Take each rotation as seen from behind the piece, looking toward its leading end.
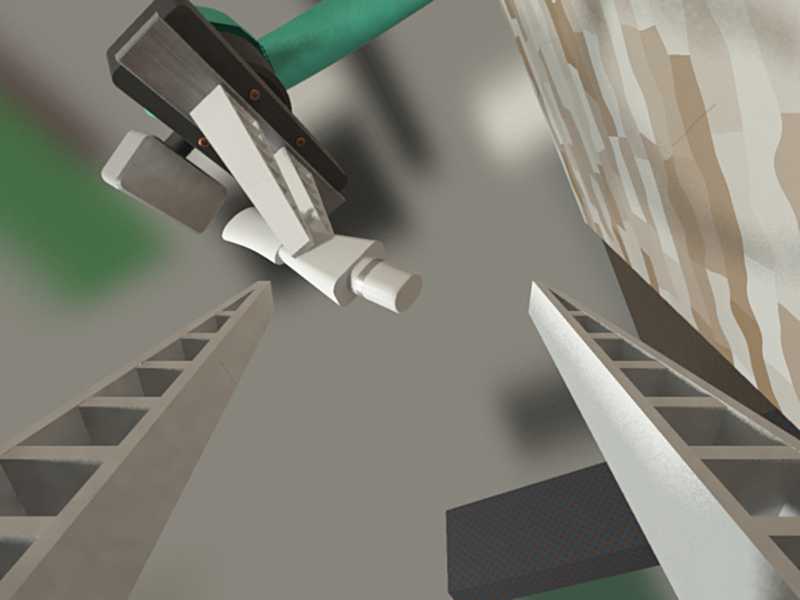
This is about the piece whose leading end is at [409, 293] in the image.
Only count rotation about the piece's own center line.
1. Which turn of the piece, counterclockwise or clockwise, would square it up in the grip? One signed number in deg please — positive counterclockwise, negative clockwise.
-21
